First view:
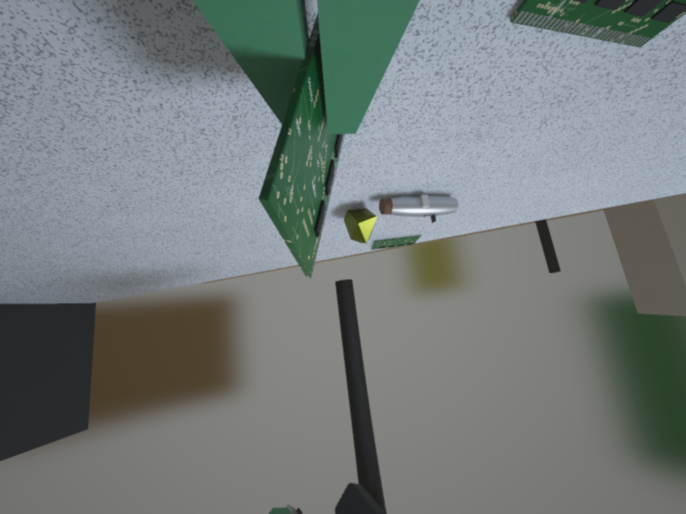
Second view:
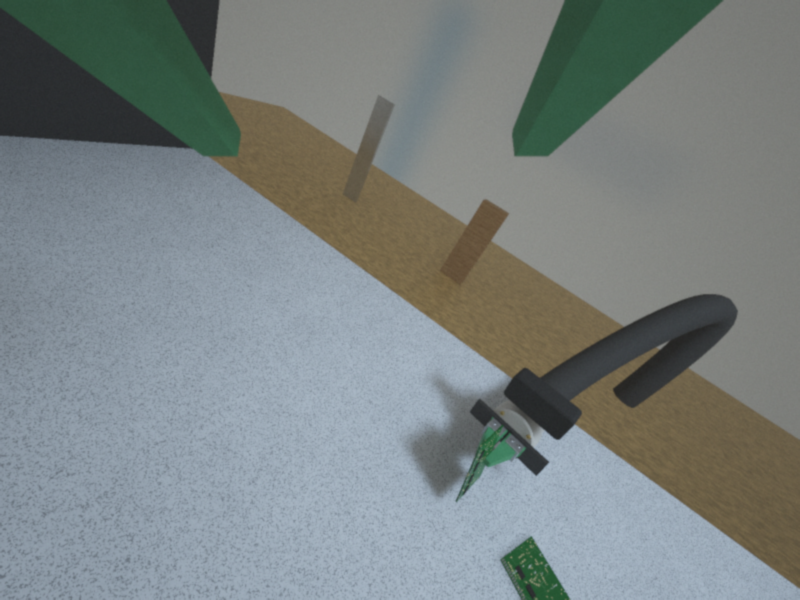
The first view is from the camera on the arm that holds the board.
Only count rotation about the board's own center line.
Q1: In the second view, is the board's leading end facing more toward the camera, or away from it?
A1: toward

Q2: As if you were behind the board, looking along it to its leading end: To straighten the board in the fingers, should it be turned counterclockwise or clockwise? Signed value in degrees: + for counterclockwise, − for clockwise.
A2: 11

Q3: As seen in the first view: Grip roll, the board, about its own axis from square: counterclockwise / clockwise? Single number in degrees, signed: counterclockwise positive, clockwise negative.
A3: -11

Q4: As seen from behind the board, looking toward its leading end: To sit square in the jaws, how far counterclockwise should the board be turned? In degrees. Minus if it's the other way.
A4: 11
